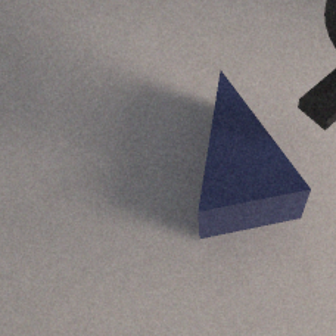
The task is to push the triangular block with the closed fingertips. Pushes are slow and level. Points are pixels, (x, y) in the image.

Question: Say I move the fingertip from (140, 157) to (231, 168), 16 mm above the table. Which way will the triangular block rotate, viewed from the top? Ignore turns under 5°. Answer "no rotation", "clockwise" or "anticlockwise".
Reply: no rotation
